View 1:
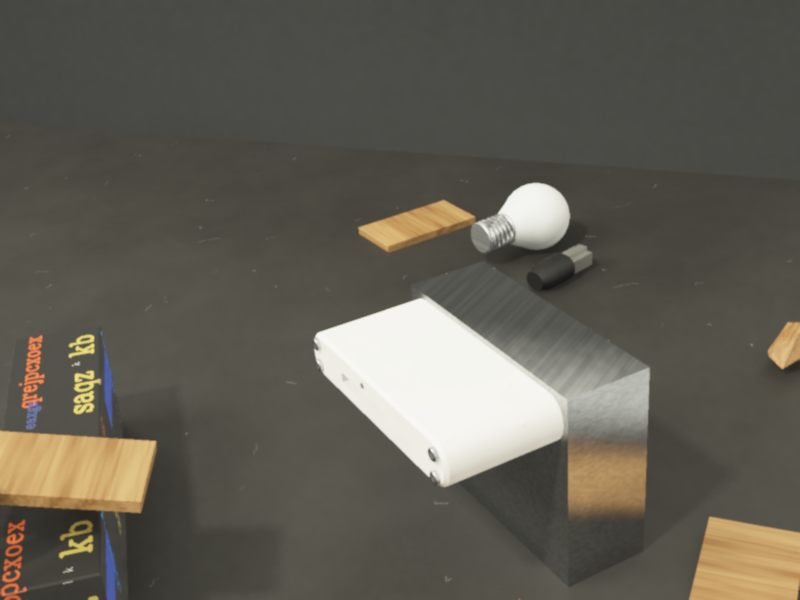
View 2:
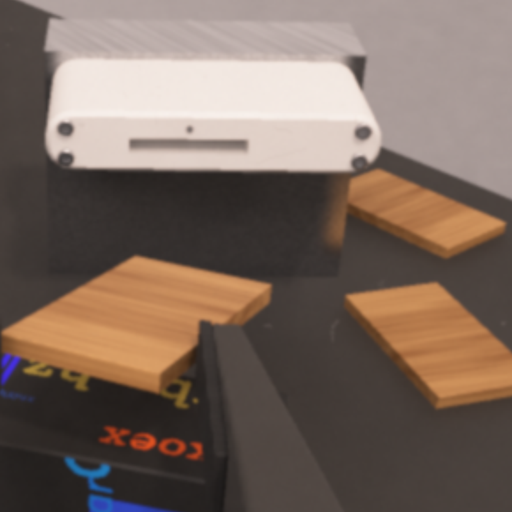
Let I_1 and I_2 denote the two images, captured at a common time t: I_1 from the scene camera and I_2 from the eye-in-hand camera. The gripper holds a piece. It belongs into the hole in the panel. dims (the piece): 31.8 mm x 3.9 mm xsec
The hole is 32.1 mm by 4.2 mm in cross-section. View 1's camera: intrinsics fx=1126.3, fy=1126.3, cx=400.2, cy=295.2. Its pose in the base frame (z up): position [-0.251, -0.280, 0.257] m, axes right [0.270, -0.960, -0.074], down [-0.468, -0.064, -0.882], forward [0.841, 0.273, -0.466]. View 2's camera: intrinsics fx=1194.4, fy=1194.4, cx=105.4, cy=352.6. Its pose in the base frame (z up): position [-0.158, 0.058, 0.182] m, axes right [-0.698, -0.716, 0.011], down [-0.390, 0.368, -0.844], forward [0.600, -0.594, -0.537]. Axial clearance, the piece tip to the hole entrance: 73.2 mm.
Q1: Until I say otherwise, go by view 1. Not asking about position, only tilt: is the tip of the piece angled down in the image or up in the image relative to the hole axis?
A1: Down
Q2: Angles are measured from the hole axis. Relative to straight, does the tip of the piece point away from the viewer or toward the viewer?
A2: toward
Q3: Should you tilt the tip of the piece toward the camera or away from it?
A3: away
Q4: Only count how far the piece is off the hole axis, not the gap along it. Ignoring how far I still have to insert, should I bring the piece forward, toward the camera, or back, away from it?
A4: I should bring it forward.
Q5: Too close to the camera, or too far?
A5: Too far.
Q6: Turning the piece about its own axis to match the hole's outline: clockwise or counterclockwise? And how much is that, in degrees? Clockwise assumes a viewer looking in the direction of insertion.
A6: Counterclockwise, 1°
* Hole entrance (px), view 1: [363, 398]
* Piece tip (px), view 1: [149, 475]
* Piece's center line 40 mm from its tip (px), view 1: [13, 467]
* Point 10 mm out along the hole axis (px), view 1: [336, 408]
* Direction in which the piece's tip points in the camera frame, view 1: [0.99, 0.08, 0.10]
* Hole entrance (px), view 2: [188, 146]
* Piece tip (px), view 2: [201, 278]
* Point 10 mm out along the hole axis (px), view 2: [190, 161]
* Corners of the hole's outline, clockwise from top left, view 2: [129, 138], [249, 139], [248, 154], [129, 152]
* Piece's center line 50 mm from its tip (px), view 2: [97, 348]
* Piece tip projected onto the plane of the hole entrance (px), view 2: [185, 146]
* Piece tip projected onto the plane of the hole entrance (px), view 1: [362, 397]
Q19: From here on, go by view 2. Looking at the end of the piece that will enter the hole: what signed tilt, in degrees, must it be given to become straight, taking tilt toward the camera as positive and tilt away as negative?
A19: 16°
